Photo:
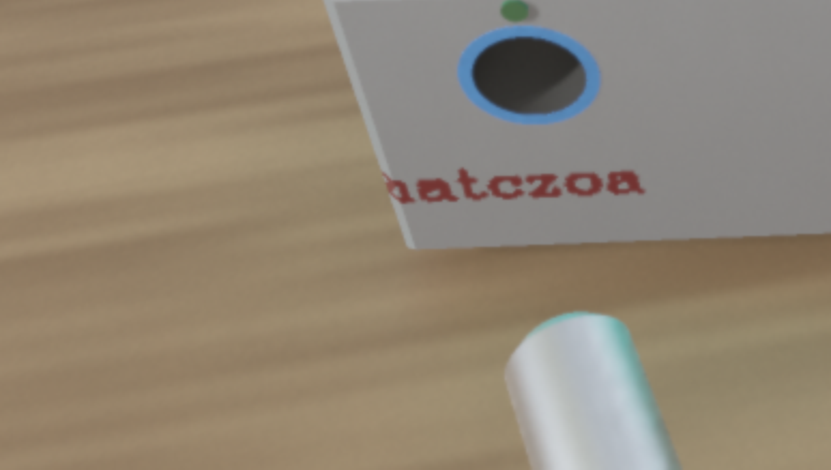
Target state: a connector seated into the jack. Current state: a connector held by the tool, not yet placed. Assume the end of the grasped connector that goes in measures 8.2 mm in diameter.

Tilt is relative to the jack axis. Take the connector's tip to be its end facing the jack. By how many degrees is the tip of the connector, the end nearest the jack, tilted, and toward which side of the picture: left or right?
21° to the left
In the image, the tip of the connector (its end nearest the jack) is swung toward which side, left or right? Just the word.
left
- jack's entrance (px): (529, 76)
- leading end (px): (562, 341)
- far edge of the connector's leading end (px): (560, 368)
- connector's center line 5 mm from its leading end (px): (585, 408)
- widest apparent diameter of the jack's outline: 115 px
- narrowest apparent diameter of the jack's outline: 78 px
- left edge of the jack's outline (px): (471, 70)
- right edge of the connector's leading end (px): (605, 331)
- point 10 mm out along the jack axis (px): (514, 179)
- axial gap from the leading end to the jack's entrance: 23 mm
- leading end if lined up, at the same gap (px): (493, 335)
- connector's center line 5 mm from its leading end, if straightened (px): (556, 413)
